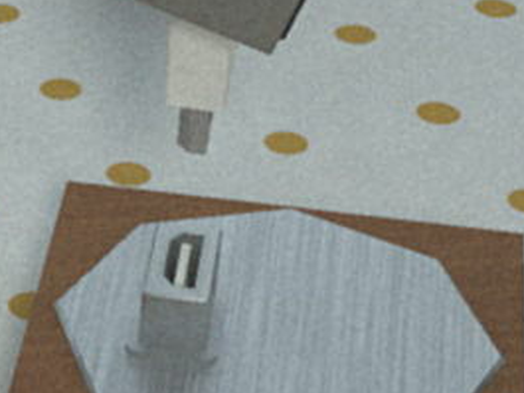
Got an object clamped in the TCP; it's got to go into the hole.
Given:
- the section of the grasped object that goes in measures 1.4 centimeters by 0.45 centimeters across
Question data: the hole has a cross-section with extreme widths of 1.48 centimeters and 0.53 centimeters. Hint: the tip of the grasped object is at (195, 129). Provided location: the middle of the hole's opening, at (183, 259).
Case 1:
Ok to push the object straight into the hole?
Yes. It's lined up and straight, so guide it straight in.
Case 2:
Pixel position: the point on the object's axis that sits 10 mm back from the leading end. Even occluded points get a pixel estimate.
(200, 72)
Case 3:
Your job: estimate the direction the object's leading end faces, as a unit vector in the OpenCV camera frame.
[0.02, 0.83, 0.56]
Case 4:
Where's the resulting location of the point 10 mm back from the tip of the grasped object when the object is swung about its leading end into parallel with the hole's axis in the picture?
(200, 72)
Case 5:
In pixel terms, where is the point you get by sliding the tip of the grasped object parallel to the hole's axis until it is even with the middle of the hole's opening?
(183, 260)
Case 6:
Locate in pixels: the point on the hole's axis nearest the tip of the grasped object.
(194, 129)
